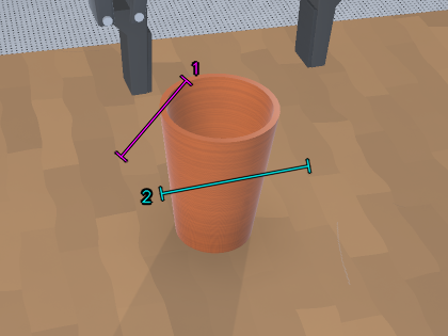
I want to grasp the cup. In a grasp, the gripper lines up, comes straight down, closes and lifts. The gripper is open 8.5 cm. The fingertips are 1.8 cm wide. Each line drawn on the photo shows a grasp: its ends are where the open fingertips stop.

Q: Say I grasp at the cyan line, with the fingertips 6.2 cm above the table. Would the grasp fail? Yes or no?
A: Yes
